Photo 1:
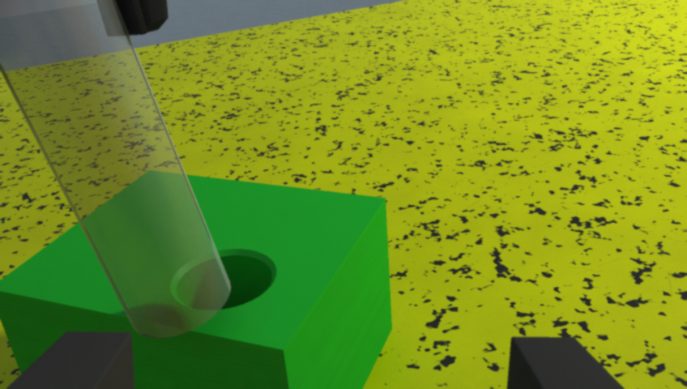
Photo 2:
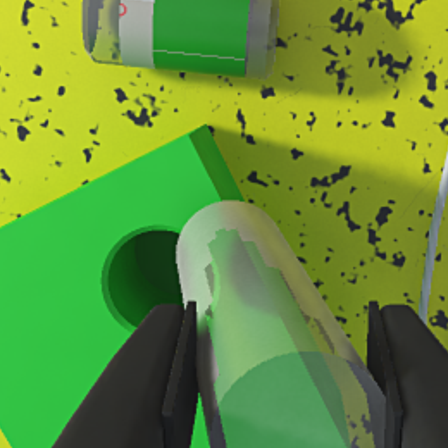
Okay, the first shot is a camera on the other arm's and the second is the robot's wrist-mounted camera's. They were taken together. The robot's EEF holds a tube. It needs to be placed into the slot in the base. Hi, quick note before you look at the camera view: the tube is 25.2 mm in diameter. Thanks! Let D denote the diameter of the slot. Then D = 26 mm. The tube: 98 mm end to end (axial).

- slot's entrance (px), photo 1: (223, 277)
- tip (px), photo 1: (182, 304)
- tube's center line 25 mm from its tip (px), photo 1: (144, 221)
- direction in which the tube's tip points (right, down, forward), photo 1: [0.23, 0.84, 0.50]
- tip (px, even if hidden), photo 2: (230, 252)
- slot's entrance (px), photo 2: (160, 284)
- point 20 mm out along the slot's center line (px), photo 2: (149, 303)
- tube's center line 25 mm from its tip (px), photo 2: (242, 283)
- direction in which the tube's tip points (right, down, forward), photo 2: [-0.15, -0.30, 0.94]
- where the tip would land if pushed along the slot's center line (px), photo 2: (231, 248)
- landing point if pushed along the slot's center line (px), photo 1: (186, 320)
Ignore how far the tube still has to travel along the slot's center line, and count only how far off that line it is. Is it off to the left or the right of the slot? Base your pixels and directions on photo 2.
right
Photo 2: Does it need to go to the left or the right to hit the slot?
left
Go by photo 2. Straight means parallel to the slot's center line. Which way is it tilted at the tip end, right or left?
left
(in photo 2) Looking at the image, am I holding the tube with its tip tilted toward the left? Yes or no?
Yes
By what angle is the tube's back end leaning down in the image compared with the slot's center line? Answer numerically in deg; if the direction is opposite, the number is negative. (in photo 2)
4
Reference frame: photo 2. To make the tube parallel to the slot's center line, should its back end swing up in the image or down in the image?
up
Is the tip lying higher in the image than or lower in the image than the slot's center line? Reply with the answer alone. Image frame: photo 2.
higher
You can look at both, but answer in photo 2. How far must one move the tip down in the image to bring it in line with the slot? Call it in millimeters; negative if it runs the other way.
8.6
